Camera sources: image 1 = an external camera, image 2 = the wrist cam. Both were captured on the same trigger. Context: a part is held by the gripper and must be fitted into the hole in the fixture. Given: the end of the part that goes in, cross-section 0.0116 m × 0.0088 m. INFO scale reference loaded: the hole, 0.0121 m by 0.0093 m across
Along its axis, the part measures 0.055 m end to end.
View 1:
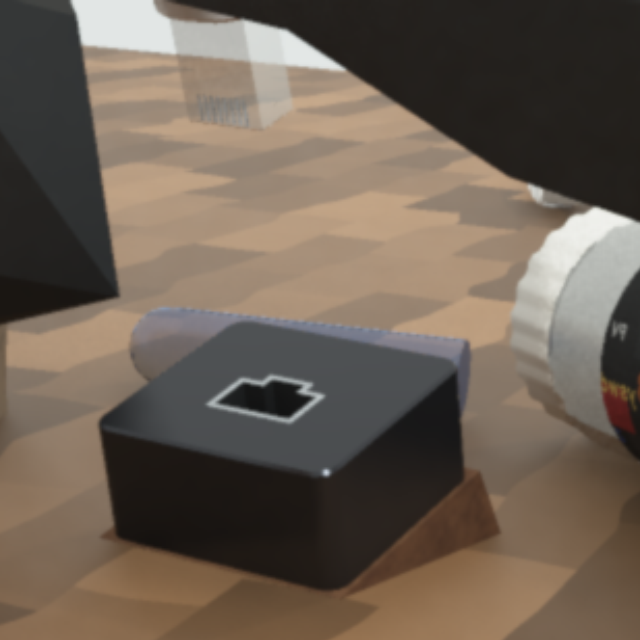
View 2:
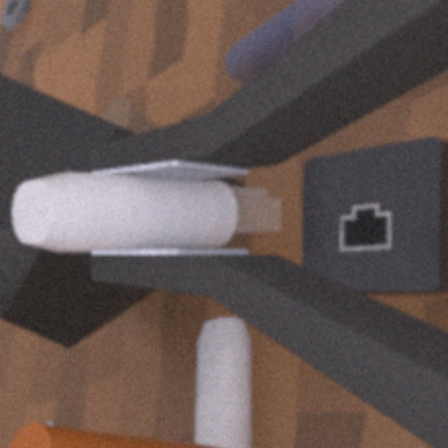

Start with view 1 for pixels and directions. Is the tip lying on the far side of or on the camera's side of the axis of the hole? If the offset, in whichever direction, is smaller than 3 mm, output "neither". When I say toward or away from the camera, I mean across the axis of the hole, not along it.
neither
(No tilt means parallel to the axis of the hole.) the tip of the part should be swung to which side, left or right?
left
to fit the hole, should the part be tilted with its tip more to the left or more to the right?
left
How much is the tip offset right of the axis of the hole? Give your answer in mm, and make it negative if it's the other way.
1.1
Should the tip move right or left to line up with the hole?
Left
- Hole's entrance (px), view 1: (265, 400)
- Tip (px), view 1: (241, 116)
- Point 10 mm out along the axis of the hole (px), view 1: (257, 332)
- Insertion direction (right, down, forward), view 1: [0.09, 0.87, 0.48]
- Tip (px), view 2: (259, 215)
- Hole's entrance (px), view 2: (365, 231)
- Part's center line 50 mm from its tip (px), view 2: (57, 212)
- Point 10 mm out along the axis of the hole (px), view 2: (340, 228)
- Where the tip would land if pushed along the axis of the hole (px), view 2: (368, 229)
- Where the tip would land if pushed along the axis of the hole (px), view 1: (273, 400)
